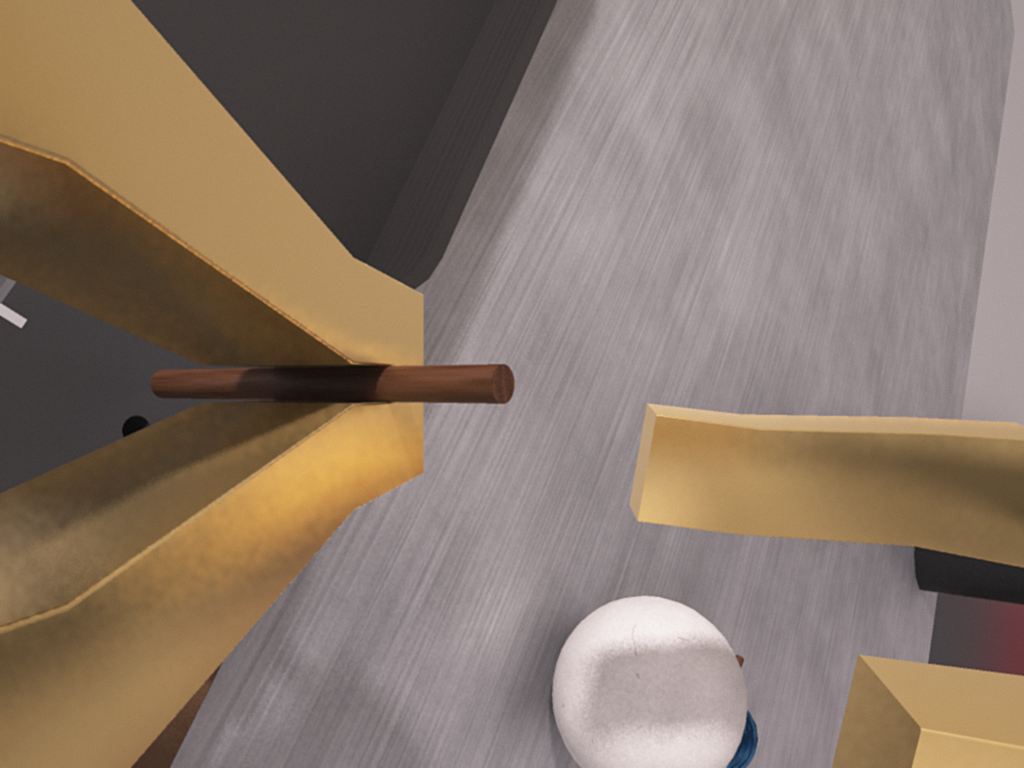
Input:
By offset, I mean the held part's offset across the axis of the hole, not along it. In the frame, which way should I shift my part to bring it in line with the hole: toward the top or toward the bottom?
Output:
bottom

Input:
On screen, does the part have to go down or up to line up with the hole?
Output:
Down

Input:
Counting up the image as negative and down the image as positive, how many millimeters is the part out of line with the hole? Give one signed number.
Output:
-6.9 mm

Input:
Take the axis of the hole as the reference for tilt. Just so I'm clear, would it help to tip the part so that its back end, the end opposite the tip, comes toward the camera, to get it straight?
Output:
Yes

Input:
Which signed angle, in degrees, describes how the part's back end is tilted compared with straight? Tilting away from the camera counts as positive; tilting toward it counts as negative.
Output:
+4°
